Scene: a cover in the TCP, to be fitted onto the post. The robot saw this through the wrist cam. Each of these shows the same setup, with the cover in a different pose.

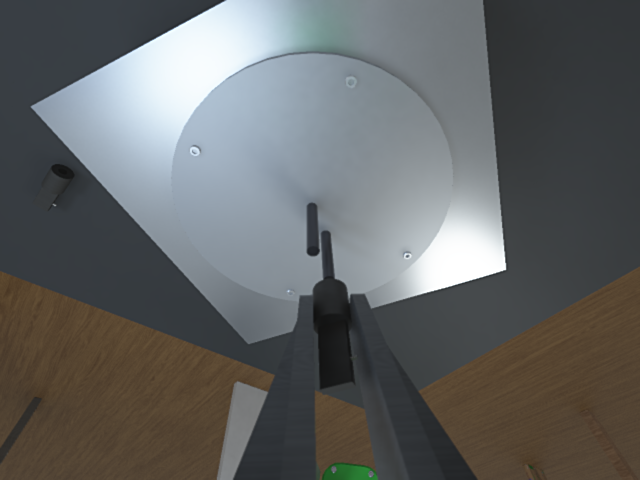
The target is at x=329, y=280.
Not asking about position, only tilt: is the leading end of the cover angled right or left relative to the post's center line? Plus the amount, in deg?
0°
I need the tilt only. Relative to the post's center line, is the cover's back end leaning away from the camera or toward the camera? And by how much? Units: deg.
0°
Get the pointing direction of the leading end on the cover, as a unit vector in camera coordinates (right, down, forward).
[-0.03, -0.60, 0.80]
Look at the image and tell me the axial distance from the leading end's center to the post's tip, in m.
0.0059 m

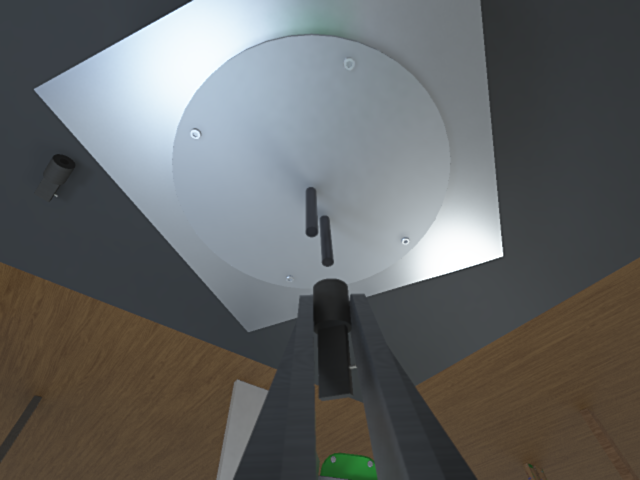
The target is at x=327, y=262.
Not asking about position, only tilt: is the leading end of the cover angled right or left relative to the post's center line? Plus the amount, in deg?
Right, 1°
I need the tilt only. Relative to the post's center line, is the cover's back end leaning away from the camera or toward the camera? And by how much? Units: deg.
Away, 11°
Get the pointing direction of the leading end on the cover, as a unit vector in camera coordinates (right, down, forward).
[-0.02, -0.75, 0.66]
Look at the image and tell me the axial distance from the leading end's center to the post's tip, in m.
0.0125 m

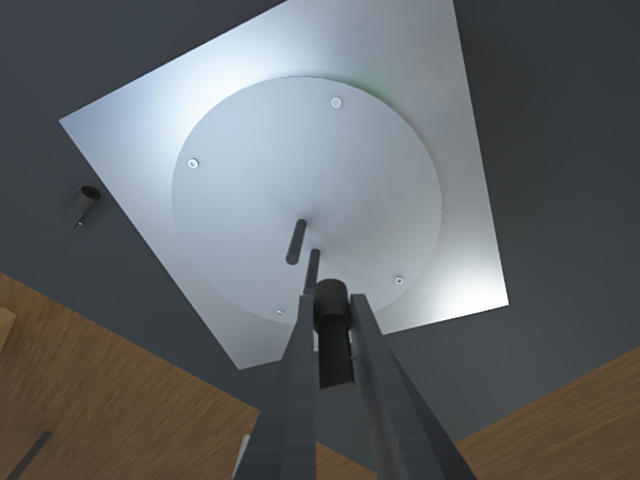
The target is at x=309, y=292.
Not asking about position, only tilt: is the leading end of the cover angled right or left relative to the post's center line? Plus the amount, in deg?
Left, 6°
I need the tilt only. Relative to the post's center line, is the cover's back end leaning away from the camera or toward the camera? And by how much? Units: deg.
Away, 8°
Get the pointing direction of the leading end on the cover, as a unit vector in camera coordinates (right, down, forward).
[-0.03, -0.60, 0.80]
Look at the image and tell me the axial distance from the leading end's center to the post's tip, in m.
0.0014 m

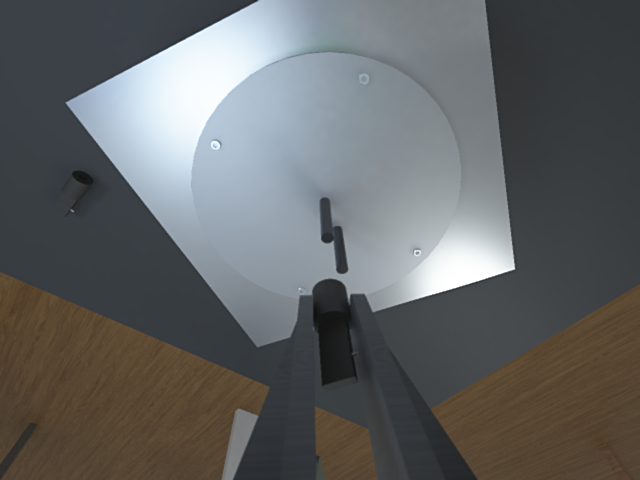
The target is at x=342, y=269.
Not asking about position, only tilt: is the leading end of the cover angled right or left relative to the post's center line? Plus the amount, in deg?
Left, 2°
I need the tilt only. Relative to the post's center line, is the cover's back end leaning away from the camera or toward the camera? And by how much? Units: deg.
Away, 1°
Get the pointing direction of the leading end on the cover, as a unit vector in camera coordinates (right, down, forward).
[-0.06, -0.55, 0.83]
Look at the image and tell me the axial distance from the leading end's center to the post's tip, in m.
0.0109 m

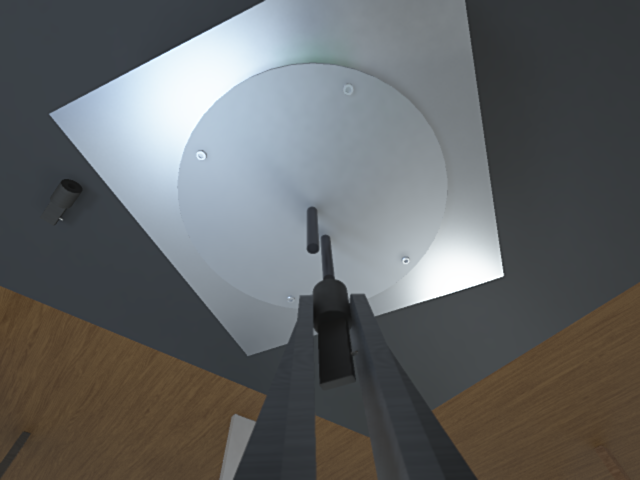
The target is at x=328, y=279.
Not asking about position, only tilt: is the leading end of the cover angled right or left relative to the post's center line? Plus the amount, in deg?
0°
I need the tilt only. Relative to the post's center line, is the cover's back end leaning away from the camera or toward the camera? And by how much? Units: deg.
0°
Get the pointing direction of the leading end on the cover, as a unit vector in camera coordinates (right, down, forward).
[-0.03, -0.53, 0.85]
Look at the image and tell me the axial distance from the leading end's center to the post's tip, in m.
0.0083 m

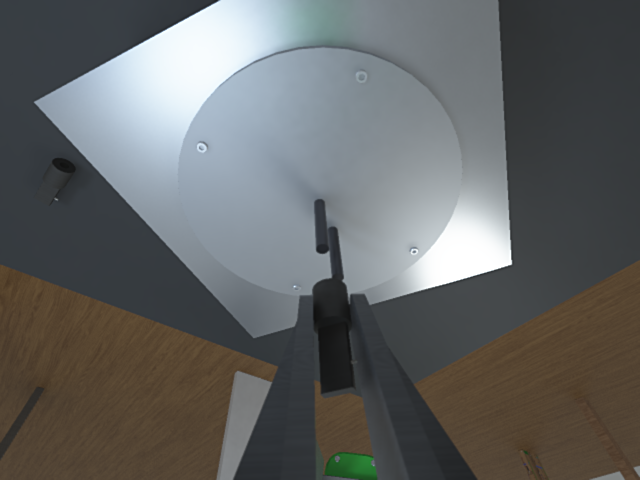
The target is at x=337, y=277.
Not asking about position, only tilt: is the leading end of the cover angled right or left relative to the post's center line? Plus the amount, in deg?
0°
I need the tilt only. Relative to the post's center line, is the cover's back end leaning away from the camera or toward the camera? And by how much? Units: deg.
Away, 3°
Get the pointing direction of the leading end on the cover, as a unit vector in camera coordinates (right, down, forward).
[-0.05, -0.67, 0.74]
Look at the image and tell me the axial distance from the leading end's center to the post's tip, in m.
0.0066 m

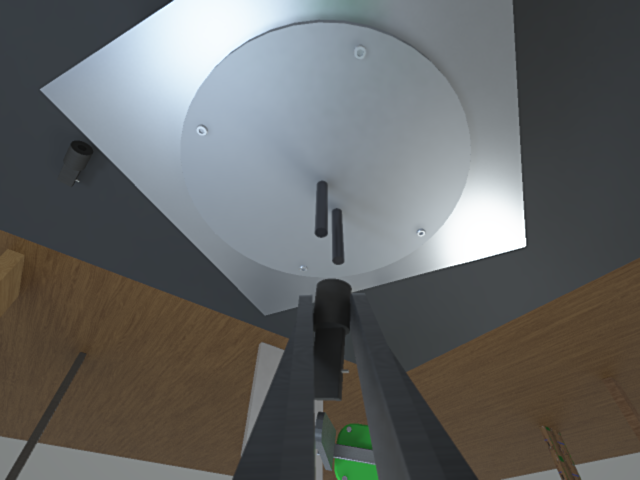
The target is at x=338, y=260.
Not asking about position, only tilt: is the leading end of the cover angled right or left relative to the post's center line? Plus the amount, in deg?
Right, 5°
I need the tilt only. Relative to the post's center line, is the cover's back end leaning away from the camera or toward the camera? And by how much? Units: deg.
Away, 10°
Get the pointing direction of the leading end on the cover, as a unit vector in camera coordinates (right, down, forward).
[0.10, -0.80, 0.59]
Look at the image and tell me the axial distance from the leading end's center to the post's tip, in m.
0.0121 m

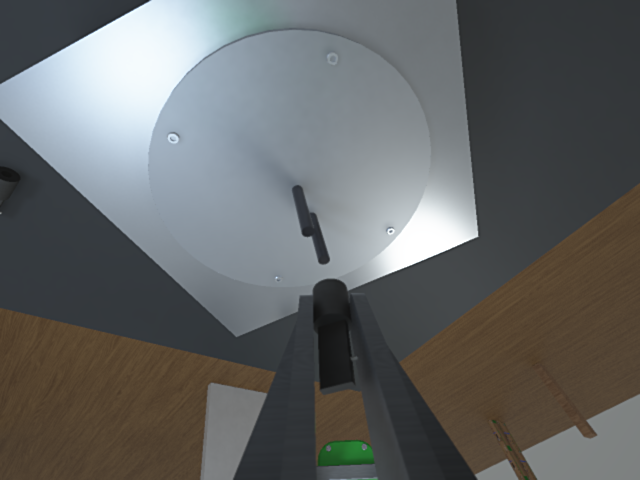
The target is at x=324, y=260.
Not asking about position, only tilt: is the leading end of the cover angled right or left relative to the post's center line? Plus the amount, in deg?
Right, 8°
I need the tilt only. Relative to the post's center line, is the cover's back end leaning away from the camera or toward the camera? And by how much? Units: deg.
Toward, 3°
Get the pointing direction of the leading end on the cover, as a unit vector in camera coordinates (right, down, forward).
[-0.03, -0.60, 0.80]
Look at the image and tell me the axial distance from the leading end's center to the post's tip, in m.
0.0129 m
